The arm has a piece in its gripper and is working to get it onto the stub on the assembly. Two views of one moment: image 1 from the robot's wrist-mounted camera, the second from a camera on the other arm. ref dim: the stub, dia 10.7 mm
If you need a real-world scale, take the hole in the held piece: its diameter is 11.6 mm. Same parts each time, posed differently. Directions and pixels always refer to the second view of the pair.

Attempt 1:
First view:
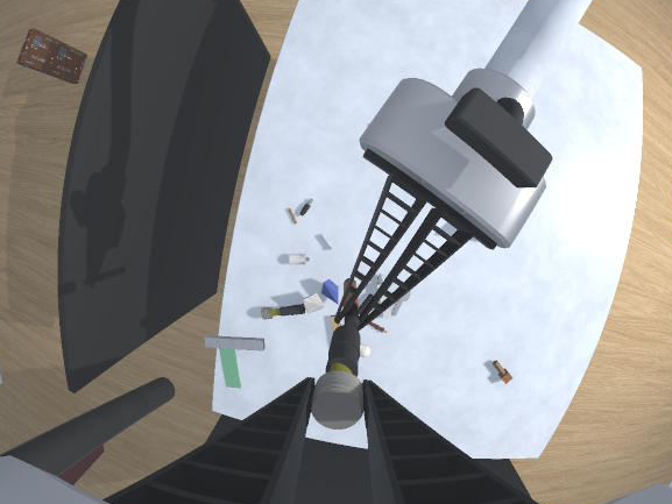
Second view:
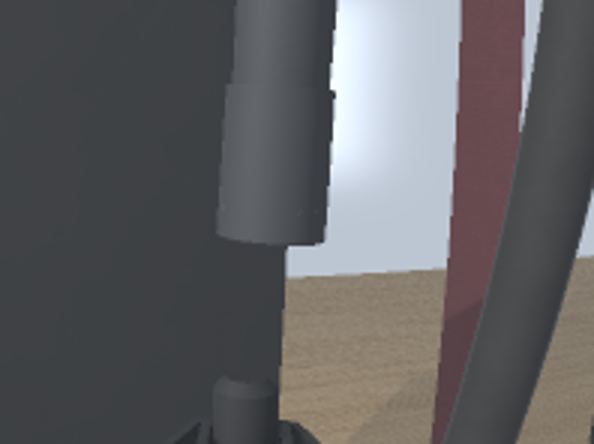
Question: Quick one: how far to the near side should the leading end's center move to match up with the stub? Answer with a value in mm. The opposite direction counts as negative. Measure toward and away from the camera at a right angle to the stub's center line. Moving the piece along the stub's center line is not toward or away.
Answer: 2.0

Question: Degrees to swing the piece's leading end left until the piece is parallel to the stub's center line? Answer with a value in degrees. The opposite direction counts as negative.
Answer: -2.2

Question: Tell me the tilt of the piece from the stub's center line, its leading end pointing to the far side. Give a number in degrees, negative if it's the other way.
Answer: -2.1

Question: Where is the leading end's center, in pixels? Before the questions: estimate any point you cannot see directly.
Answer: (270, 238)

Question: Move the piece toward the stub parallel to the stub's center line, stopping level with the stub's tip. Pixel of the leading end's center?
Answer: (266, 372)

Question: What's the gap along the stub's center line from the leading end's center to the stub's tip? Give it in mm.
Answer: 23.0 mm

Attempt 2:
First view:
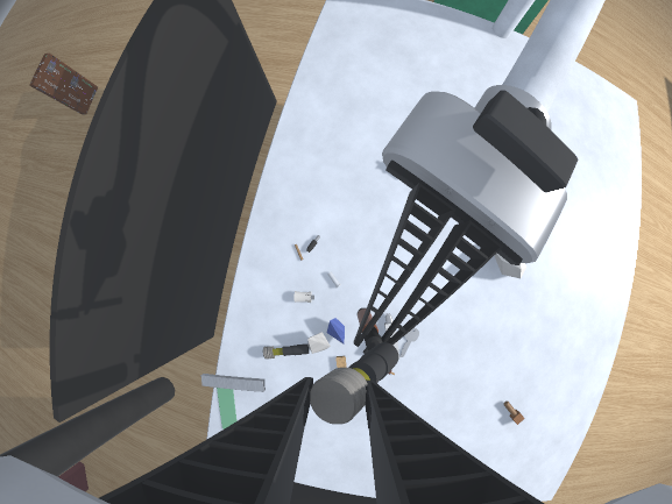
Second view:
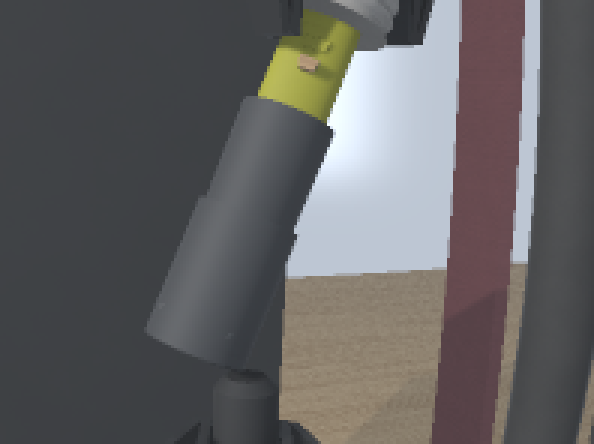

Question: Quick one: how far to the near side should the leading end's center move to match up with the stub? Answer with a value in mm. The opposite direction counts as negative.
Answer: 1.5

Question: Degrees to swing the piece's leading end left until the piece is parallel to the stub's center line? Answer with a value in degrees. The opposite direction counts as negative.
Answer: -20.7

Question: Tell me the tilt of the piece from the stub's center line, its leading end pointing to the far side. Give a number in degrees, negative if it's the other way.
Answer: -12.6

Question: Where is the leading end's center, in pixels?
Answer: (193, 351)

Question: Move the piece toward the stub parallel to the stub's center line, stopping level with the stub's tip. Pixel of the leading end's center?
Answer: (193, 371)

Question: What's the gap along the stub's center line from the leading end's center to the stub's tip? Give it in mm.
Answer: 3.6 mm

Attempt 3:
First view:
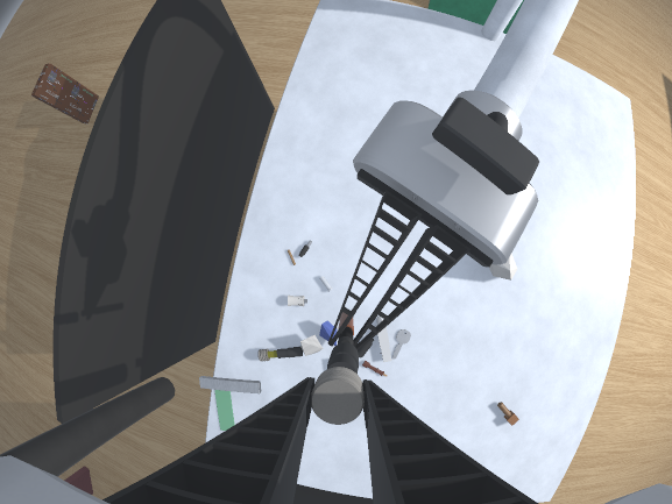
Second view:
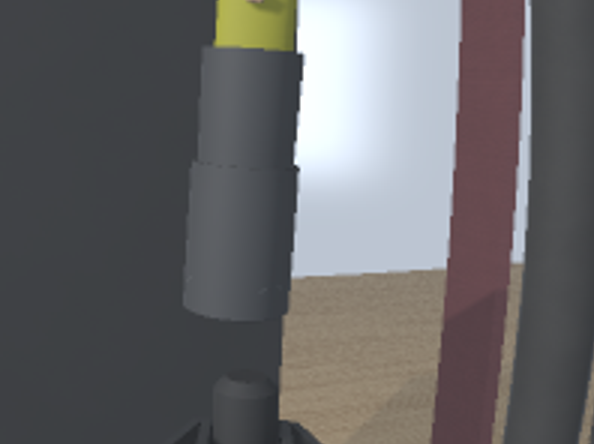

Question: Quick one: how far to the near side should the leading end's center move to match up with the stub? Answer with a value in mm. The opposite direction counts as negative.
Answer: 4.0

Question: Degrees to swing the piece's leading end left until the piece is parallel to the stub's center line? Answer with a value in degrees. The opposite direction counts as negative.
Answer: -2.3

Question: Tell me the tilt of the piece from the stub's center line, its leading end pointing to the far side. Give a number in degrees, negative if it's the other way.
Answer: 0.5

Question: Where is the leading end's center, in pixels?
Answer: (235, 307)

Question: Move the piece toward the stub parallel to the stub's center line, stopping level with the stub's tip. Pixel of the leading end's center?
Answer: (234, 367)

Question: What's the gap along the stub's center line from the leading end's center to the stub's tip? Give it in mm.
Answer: 10.6 mm
